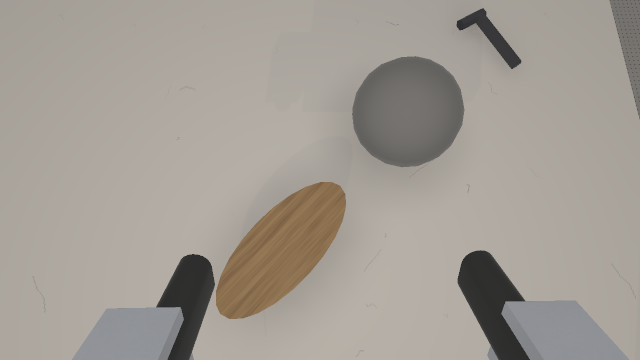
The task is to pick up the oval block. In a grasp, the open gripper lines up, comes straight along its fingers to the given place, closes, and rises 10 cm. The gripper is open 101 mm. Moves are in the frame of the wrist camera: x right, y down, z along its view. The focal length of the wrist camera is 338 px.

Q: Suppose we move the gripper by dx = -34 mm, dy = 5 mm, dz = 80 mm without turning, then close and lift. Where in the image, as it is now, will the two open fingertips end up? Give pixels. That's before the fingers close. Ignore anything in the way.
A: (200, 247) and (356, 245)

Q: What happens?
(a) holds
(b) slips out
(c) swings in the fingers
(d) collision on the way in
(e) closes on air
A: a
